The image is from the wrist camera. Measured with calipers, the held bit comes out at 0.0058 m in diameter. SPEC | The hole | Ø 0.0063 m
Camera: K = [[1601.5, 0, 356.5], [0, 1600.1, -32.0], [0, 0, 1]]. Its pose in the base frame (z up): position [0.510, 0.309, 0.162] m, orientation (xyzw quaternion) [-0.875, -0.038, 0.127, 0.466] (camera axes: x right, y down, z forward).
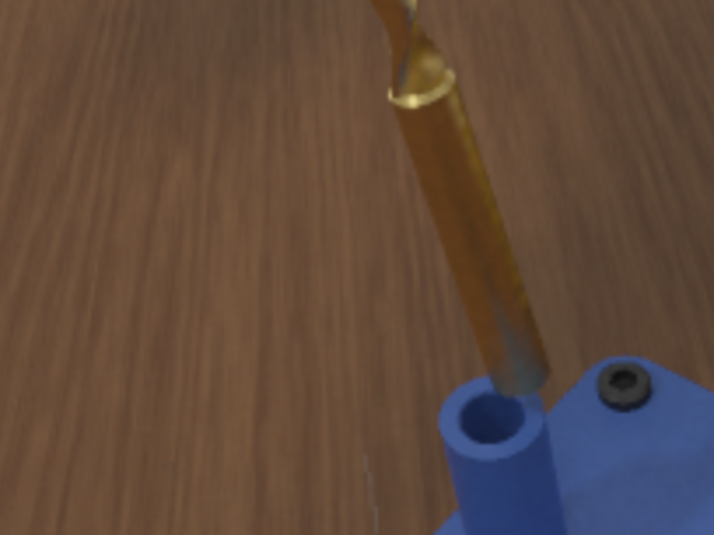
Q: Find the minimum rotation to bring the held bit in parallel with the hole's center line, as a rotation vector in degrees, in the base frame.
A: [2, 7, 0]
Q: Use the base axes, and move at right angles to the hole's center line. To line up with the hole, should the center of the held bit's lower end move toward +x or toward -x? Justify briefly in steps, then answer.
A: Move to the right ≈ -3.5 mm, along [0.97, 0.26, 0.00]
Move further from the camera ≈ -0.3 mm, along [-0.26, 0.97, 0.00]
x: -3.5 × 0.97 + -0.3 × -0.26 = -3.3 mm
So: -x
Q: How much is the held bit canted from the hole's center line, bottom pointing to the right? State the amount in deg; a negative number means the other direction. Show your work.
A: Bottom at (521, 378)
30 mm back along its center line: (436, 128)
If it were straight, that would be at (474, 132)
The difference has a component of 37.1 px to the left
At about 11.83 px/mm, that's 37.1 / 11.83 = 3.1 mm
Its top leans asin(3.1 / 30) = 6° that way, so its bottom points to the right
So: 6
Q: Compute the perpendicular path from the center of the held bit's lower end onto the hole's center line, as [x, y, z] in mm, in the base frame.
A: [-3.3, -1.2, 0.0]
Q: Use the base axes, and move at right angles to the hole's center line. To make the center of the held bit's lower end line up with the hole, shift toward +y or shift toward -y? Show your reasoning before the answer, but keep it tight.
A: Move to the right ≈ -3.5 mm, along [0.97, 0.26, 0.00]
Move further from the camera ≈ -0.3 mm, along [-0.26, 0.97, 0.00]
y: -3.5 × 0.26 + -0.3 × 0.97 = -1.2 mm
So: -y
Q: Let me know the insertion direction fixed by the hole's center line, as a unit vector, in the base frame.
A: [0.00, 0.00, -1.00]
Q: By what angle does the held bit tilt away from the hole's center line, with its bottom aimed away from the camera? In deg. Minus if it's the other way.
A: -4
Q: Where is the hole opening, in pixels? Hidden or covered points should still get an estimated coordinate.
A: (491, 416)
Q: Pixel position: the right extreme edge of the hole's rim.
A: (523, 410)
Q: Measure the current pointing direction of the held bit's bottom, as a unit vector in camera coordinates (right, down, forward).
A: [0.29, 0.83, 0.47]
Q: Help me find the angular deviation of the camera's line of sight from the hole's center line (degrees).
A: 41
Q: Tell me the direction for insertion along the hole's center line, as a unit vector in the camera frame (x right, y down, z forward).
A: [0.19, 0.82, 0.53]
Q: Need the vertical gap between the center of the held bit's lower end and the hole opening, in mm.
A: 3.9
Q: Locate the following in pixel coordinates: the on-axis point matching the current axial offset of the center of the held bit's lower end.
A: (485, 388)
